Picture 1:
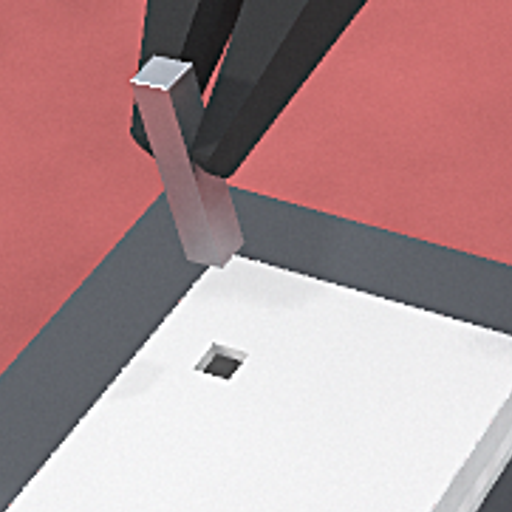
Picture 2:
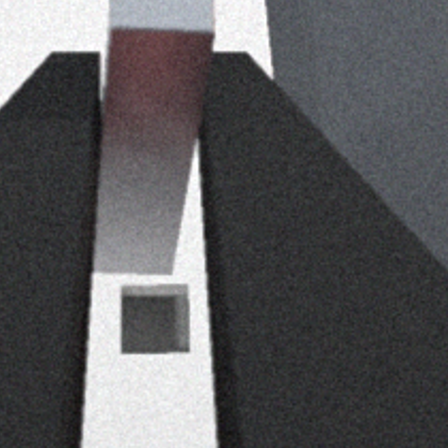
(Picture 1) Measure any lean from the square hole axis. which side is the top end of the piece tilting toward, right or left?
left
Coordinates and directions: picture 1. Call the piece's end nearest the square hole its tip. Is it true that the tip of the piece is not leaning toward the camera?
No
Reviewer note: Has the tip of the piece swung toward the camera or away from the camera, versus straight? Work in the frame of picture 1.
The tip has swung 2° toward the camera.
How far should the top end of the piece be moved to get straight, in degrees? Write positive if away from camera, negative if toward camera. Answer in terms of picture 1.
-2°
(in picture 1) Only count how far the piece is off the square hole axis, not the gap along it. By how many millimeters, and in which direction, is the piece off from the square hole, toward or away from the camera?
0.8 mm away from the camera
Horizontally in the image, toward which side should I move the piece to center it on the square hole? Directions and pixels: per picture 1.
The left.
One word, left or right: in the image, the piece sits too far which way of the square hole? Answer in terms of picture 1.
right
